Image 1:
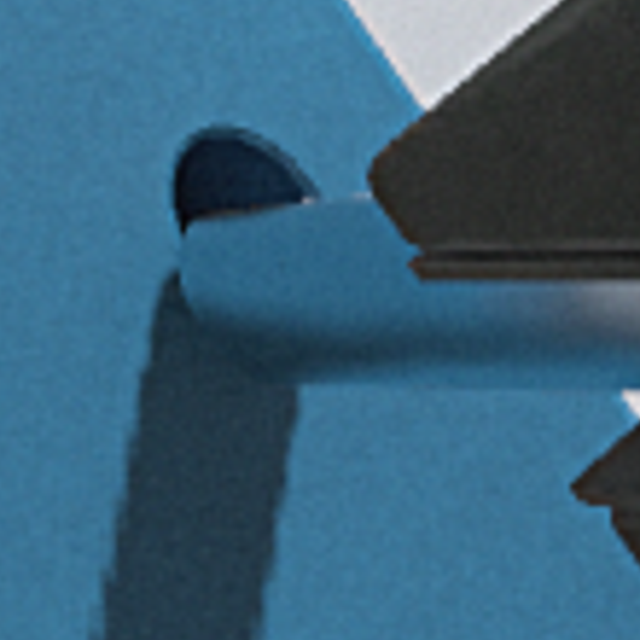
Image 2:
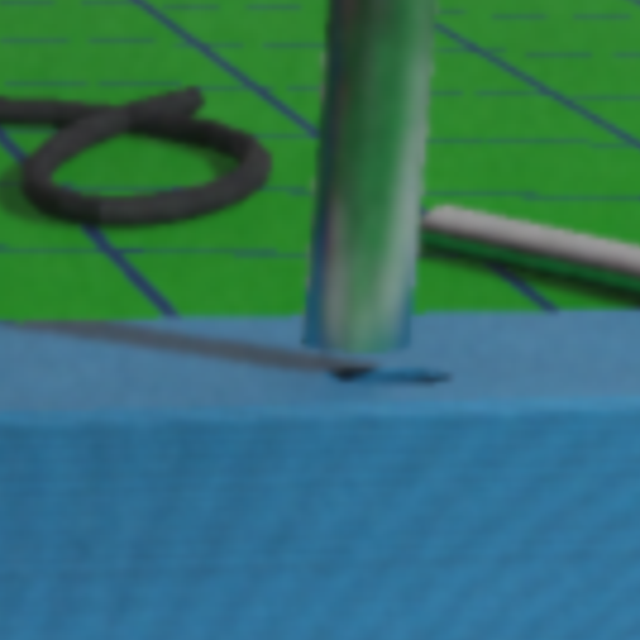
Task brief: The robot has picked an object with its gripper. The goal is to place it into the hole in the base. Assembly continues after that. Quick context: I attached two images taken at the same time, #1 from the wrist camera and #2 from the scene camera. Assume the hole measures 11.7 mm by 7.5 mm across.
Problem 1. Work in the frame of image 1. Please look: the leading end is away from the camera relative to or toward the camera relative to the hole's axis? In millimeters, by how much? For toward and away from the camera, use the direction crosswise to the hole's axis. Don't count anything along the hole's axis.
Toward, 1.1 mm
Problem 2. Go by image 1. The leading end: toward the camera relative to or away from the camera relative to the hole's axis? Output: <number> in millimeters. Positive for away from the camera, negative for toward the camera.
-1.1
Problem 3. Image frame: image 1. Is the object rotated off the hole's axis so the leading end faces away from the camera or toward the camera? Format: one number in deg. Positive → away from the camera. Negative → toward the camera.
0
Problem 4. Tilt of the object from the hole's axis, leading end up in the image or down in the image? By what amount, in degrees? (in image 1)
Down, 1°
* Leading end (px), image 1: (252, 299)
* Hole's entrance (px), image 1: (255, 229)
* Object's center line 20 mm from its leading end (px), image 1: (395, 292)
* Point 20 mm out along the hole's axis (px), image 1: (394, 224)
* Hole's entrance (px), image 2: (389, 375)
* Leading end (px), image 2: (355, 345)
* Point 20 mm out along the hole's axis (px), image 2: (402, 166)
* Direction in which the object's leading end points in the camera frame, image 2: [-0.08, 0.97, 0.21]
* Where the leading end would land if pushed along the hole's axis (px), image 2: (354, 369)
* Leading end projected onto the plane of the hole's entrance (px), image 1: (237, 298)
